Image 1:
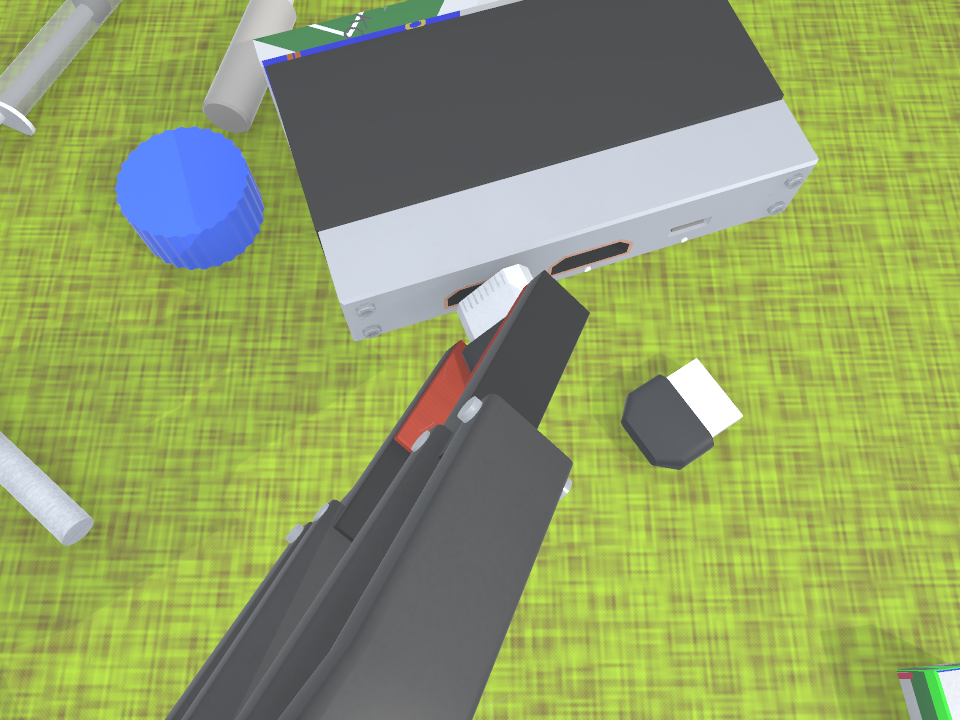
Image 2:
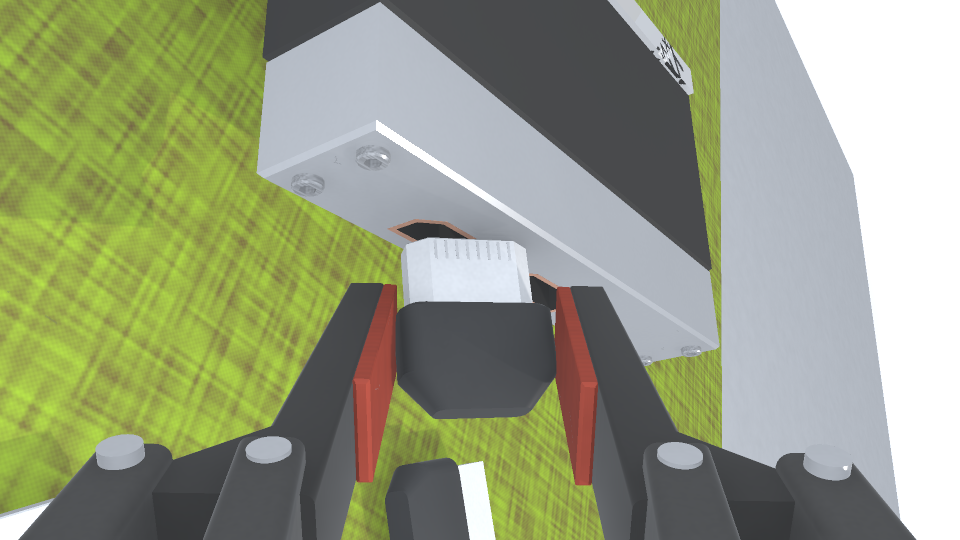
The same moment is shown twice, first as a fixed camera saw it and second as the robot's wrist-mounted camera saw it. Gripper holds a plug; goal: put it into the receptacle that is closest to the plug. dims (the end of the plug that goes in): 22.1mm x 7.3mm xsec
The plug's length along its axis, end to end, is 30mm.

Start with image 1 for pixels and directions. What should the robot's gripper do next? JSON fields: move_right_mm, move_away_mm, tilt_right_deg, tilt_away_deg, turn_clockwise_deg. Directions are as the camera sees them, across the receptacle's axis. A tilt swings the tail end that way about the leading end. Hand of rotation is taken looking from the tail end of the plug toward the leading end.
{"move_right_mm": 0.0, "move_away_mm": 3.3, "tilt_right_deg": -3, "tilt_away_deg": 3, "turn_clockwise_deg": 38}
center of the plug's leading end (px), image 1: (488, 288)
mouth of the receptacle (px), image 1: (487, 288)
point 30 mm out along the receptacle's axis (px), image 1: (526, 389)
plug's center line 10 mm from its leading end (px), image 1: (502, 319)
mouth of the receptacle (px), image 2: (452, 244)
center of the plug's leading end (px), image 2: (465, 247)
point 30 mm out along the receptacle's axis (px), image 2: (454, 407)
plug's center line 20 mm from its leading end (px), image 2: (476, 354)
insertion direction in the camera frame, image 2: [-0.02, -0.92, 0.38]
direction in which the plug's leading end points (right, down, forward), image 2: [-0.10, -0.92, 0.38]
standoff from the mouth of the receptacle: 1.6 mm
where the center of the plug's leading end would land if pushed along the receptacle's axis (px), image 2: (465, 239)
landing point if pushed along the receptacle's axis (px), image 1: (486, 283)
